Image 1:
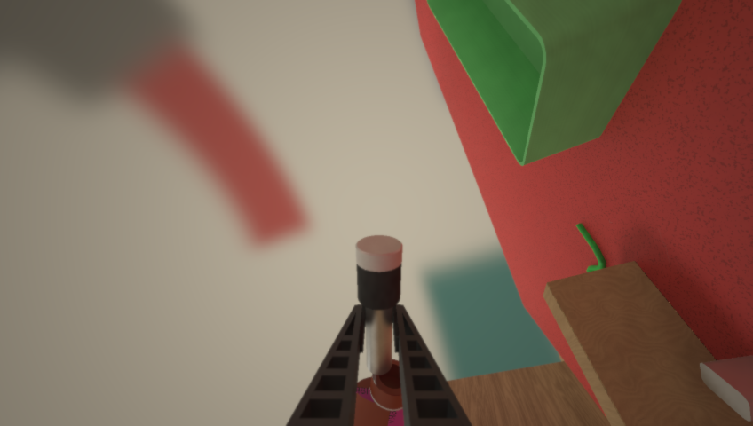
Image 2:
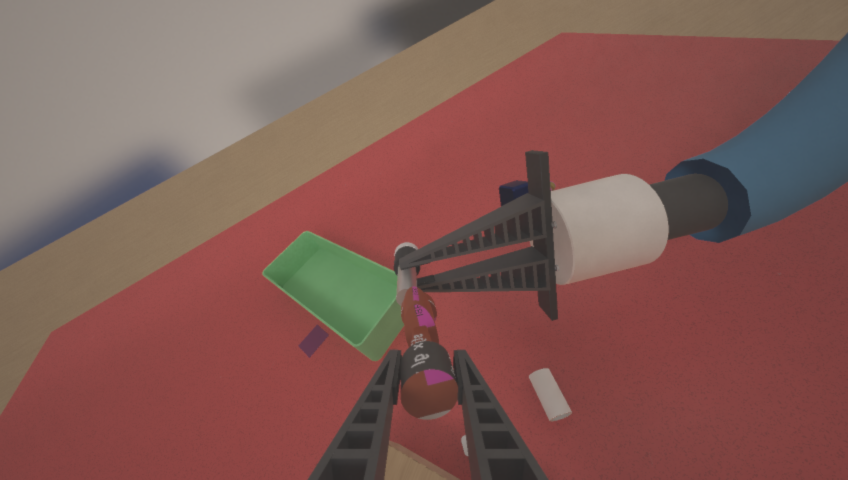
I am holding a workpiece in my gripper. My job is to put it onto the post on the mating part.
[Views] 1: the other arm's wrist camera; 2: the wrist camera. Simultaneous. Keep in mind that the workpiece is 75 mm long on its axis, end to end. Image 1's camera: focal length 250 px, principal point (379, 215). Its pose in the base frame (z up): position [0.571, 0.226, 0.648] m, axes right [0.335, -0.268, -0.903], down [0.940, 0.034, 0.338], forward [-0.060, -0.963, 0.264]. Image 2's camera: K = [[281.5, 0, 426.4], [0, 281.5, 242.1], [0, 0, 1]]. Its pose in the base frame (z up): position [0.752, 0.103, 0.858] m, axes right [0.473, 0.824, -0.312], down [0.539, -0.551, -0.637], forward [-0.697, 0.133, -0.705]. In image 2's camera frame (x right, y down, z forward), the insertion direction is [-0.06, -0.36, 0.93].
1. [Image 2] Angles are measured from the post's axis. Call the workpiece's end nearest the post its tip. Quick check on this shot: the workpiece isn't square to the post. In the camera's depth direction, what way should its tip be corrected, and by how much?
Toward the camera, 8.1°
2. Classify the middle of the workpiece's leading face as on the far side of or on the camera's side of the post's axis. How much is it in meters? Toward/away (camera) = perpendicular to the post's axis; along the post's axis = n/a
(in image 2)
0.006 m to the far side
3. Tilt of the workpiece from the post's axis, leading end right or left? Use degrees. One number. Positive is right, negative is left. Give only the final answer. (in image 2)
-1.6
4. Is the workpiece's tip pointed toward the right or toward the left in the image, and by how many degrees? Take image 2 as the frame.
Toward the left, 1.6°
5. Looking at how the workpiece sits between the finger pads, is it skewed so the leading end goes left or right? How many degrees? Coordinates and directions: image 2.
5.2° left
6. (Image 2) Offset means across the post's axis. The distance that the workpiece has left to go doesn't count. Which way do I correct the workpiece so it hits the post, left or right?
left
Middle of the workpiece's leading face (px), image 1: (392, 375)
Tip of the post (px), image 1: (379, 363)
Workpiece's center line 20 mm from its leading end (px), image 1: (387, 404)
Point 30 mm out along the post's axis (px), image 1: (379, 402)
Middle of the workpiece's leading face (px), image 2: (418, 307)
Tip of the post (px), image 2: (406, 298)
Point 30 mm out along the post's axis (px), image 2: (406, 328)
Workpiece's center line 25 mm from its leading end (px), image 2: (420, 327)
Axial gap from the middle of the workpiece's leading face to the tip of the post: 0.002 m
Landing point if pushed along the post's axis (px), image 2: (418, 305)
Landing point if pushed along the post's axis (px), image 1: (392, 372)
